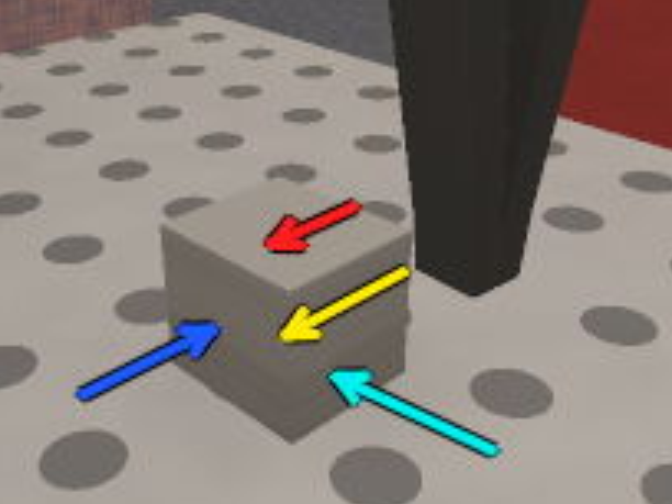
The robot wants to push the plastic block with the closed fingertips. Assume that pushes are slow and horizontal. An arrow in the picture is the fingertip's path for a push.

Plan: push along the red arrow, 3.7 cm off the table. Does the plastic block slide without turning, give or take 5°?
No.
